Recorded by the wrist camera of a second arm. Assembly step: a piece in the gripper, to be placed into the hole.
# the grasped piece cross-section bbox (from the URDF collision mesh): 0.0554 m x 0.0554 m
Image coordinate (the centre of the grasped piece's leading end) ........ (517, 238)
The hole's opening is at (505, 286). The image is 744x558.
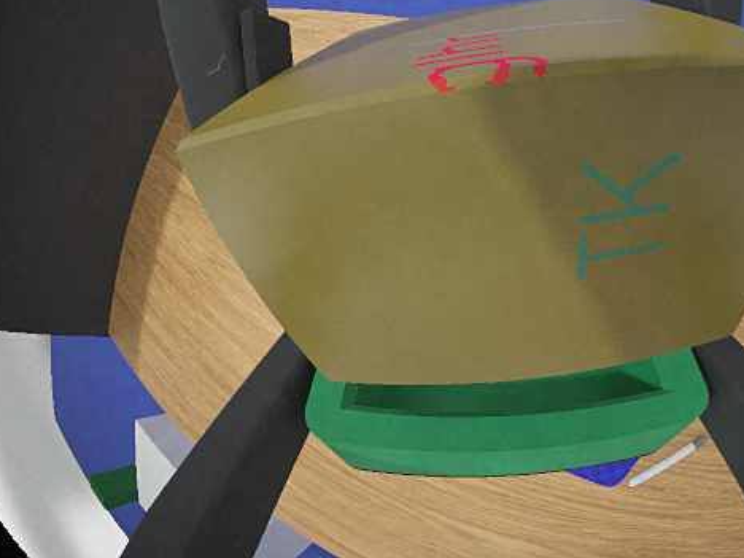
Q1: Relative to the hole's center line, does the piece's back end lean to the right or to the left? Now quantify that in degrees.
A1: 8.2° left

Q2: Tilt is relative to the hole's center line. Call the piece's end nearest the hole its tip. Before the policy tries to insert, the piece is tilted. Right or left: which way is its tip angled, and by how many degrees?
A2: Right, 8.2 degrees

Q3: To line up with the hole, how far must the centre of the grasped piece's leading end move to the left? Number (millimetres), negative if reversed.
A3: +1.8

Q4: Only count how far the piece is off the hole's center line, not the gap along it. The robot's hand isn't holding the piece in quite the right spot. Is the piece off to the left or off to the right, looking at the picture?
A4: It's off to the right.

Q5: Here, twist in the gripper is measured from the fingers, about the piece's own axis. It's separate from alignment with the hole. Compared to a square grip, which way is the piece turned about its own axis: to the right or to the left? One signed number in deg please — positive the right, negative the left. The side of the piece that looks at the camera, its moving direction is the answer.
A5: -14.2

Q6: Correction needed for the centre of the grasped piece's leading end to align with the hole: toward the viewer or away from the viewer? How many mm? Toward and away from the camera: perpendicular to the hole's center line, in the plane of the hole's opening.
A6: 9.2 mm away

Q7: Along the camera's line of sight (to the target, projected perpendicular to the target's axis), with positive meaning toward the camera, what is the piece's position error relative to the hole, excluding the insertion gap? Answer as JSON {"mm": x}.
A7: {"mm": 9.2}

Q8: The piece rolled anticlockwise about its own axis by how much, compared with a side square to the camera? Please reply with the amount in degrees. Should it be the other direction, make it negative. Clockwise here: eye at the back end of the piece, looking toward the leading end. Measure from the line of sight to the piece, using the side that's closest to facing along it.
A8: +0.8

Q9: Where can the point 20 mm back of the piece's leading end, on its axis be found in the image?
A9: (505, 135)

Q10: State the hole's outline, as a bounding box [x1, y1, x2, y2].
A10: [351, 208, 666, 401]

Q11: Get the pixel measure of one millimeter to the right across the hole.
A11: 4.2

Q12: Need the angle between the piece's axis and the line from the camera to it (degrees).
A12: 48.9

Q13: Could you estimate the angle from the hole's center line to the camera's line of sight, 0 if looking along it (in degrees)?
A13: 42.0

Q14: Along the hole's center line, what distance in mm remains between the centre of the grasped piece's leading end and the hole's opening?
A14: 23.3 mm

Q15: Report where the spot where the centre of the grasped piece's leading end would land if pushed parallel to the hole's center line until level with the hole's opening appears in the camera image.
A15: (510, 317)

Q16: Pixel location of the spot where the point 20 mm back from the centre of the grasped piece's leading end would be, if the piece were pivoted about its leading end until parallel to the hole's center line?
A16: (525, 134)
